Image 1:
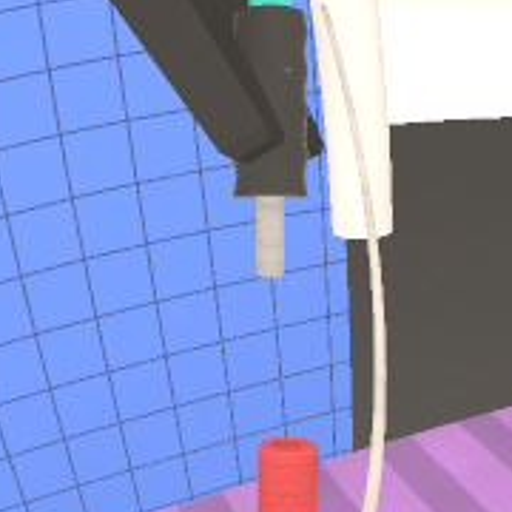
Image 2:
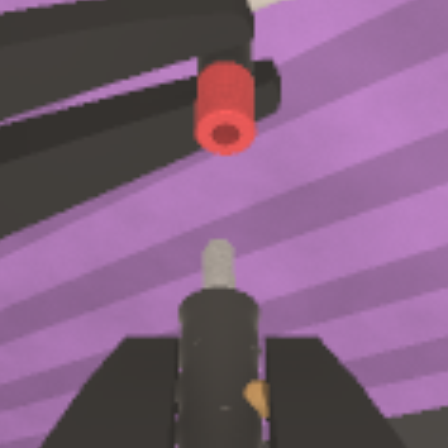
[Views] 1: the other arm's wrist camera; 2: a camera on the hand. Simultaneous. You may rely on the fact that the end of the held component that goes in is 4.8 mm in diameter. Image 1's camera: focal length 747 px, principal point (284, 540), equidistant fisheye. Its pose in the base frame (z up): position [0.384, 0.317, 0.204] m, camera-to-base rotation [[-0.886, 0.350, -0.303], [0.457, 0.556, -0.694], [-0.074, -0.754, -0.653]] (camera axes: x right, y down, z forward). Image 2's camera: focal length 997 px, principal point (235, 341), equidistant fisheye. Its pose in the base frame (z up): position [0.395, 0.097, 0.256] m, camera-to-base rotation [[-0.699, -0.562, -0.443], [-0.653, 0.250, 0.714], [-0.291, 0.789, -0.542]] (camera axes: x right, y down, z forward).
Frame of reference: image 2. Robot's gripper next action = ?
Shift the held component 1.3 mm right and 2.6 mm away from the camera. Then guide it straight in.
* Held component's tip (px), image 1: (270, 276)
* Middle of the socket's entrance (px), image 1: (287, 444)
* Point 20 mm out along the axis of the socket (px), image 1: (287, 332)
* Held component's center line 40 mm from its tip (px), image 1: (270, 45)
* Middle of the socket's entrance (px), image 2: (225, 134)
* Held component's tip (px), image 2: (218, 245)
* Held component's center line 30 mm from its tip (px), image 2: (219, 404)
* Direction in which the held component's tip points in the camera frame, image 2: [-0.01, -0.81, 0.59]
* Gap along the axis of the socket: 29.5 mm
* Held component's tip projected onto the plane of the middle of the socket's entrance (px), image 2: (218, 124)
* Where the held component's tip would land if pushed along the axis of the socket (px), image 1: (271, 444)
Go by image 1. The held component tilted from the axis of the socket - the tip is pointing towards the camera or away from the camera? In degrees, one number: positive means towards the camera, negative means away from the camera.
0
